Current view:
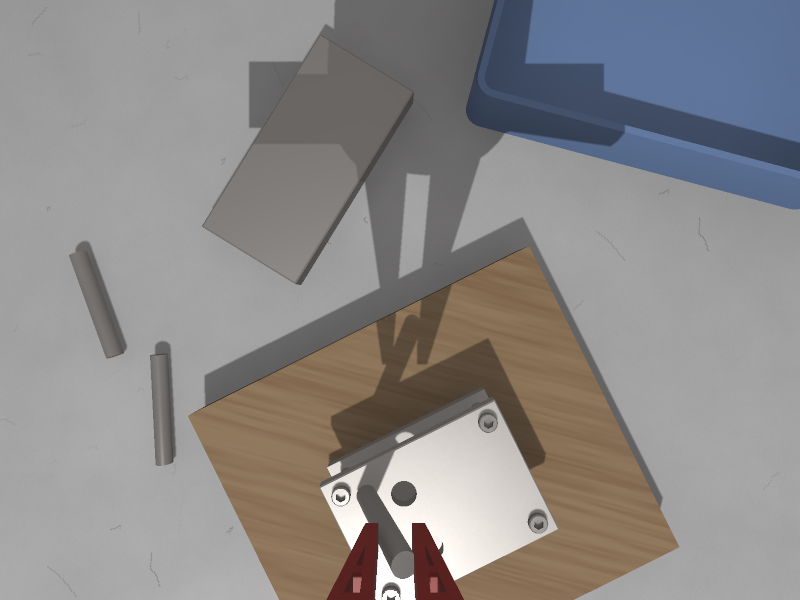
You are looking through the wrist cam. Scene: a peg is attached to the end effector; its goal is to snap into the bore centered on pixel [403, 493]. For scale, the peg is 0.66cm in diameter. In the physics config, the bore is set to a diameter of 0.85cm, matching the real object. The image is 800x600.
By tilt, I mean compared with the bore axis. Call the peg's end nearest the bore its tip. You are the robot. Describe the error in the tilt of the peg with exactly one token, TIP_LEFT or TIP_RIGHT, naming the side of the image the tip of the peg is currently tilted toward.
TIP_LEFT
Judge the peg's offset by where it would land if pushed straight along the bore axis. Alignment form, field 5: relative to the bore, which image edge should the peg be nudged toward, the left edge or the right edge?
Right edge
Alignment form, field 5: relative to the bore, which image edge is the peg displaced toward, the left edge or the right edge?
Left edge
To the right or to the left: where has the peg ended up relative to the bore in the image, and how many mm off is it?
To the left, 12.3 mm
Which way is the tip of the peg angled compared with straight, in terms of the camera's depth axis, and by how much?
Away from the camera, 2°
